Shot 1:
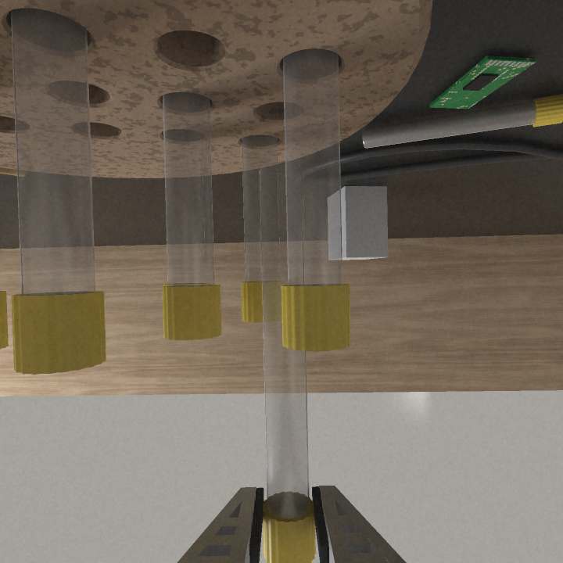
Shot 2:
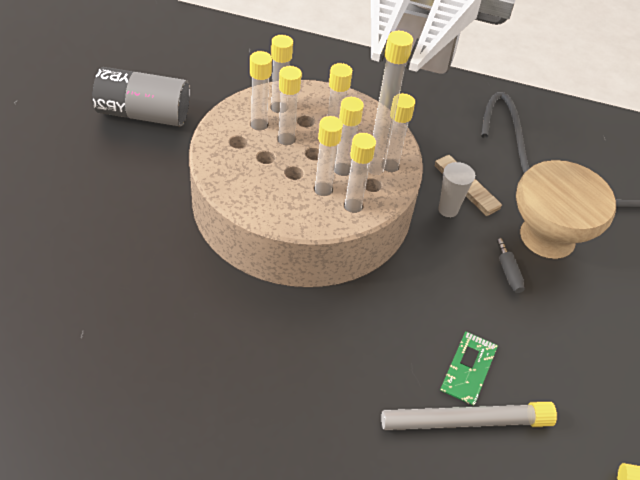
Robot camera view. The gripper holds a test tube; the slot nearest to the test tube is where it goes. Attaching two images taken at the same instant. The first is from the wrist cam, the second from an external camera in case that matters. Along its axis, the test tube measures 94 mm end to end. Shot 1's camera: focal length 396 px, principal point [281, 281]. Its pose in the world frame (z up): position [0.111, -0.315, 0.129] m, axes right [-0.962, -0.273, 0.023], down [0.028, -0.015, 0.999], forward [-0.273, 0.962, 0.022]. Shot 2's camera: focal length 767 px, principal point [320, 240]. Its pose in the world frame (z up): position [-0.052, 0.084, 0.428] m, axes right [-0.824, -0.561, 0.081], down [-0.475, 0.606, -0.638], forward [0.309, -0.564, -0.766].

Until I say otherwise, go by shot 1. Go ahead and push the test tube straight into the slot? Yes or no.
Yes. It's lined up and straight, so slide it straight in.
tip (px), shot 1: [280, 167]
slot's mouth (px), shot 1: [279, 113]
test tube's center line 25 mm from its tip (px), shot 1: [283, 270]
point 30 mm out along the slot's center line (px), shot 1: [282, 237]
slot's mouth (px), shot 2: [372, 184]
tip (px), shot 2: [375, 169]
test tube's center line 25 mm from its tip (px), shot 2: [381, 138]
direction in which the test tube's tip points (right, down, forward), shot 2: [-0.08, 0.64, 0.76]
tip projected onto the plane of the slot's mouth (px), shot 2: [372, 184]
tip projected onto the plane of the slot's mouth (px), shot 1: [279, 113]
